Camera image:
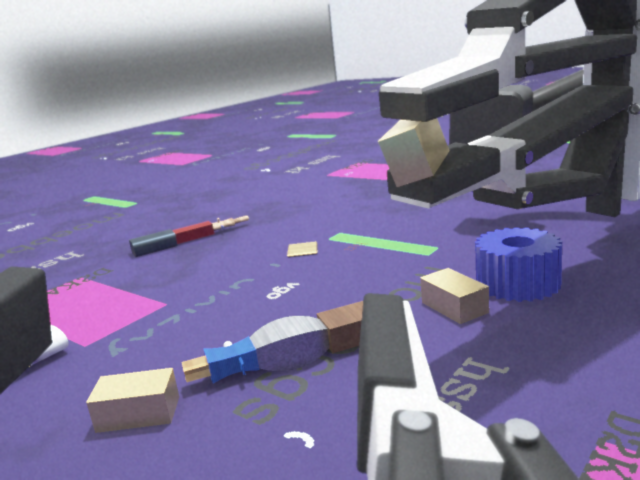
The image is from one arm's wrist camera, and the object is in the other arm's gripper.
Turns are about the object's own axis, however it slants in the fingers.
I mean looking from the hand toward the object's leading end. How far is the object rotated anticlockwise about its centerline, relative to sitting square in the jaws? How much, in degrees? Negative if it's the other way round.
-17

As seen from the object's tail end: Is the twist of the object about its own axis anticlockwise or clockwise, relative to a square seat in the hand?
clockwise
